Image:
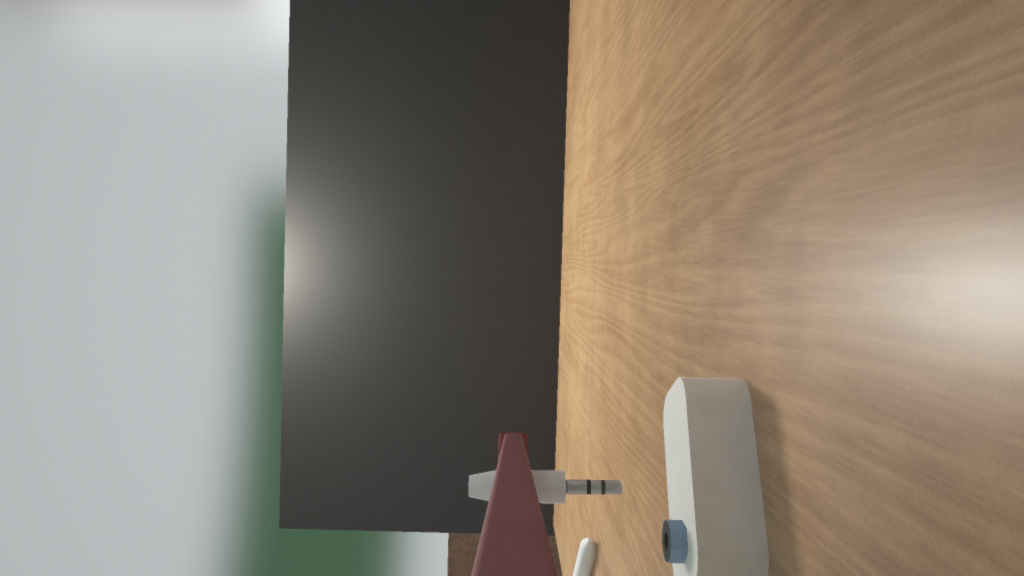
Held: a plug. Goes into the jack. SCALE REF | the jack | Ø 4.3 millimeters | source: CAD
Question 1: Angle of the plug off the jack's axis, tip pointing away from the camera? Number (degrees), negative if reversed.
-1
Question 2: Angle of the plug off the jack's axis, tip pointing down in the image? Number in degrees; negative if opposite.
-1
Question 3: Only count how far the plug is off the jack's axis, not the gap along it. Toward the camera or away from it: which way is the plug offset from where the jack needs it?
Toward
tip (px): (621, 487)
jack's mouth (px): (666, 541)
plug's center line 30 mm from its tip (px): (499, 486)
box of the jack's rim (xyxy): [664, 532, 668, 550]
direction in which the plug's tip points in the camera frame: [1.00, 0.01, -0.01]
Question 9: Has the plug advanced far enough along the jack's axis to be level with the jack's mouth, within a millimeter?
no
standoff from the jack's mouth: 11.9 mm
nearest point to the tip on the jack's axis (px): (618, 539)
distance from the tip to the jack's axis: 14.0 mm
